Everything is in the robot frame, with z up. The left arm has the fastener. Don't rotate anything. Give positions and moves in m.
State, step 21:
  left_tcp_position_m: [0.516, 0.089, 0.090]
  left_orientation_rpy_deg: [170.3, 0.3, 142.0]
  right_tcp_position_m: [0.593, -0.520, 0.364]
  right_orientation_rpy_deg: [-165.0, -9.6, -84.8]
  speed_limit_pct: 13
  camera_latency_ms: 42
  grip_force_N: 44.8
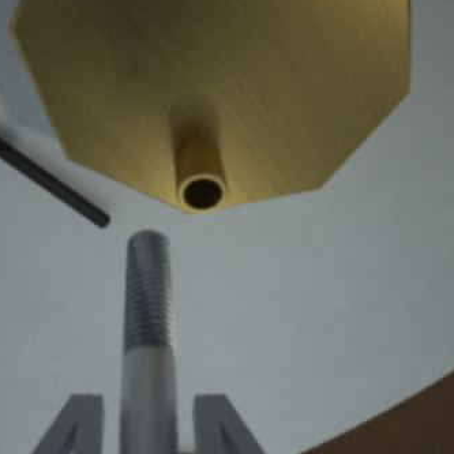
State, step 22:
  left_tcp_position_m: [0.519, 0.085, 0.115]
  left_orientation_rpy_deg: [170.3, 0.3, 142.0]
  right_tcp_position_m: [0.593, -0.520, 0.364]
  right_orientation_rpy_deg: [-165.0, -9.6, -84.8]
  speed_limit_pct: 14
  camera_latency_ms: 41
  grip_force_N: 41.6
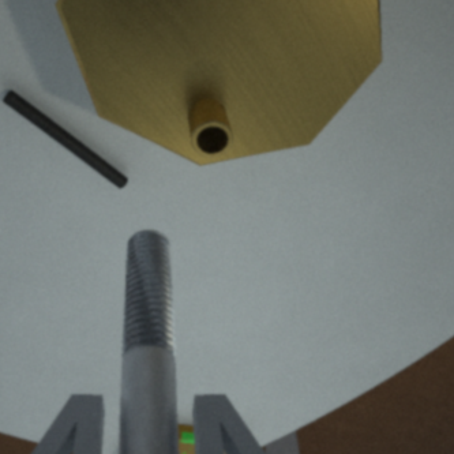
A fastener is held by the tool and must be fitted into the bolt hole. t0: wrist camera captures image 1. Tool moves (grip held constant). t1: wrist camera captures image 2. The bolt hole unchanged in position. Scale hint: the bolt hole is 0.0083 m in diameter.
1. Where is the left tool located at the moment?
[0.519, 0.085, 0.115]
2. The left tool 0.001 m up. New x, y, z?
[0.519, 0.085, 0.116]
